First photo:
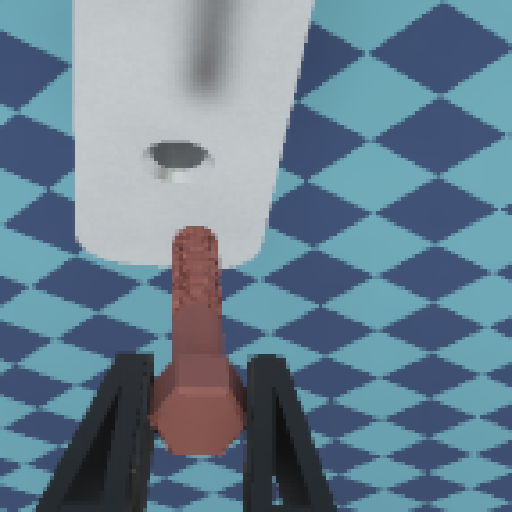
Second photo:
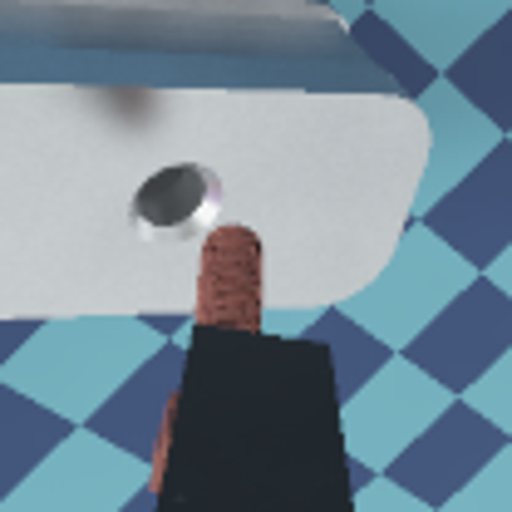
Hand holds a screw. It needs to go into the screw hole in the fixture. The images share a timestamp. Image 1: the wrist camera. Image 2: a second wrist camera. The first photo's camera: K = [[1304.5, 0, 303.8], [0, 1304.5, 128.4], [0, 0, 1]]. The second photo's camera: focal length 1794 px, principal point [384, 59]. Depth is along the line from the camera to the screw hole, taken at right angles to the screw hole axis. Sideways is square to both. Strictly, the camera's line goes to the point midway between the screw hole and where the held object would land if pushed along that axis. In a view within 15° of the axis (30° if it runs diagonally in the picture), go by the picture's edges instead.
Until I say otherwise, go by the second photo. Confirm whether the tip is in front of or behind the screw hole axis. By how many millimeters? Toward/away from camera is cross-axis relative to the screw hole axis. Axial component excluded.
in front, 2.0 mm

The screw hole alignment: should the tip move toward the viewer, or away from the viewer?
away

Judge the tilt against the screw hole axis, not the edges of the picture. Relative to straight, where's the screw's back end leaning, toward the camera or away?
It's leaning toward the camera.

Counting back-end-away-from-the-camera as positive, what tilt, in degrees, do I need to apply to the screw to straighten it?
17.9 degrees

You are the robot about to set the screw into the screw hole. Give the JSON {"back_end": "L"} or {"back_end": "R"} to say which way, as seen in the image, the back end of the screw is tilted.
{"back_end": "L"}
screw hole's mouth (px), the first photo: [177, 162]
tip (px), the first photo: [195, 243]
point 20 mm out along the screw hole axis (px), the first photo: [168, 296]
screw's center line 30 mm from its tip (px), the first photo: [199, 401]
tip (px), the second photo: [232, 250]
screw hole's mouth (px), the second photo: [176, 204]
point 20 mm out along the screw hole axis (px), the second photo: [252, 329]
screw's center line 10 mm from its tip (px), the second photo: [228, 308]
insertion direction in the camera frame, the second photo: [-0.43, -0.51, 0.75]
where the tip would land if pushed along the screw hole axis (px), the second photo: [188, 179]
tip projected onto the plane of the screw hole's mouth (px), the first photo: [199, 166]

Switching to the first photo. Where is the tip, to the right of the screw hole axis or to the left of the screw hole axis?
right

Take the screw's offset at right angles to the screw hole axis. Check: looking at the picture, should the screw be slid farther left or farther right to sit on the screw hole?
Farther left

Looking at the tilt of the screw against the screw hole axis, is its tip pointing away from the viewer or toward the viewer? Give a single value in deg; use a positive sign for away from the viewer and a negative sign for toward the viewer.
24.9
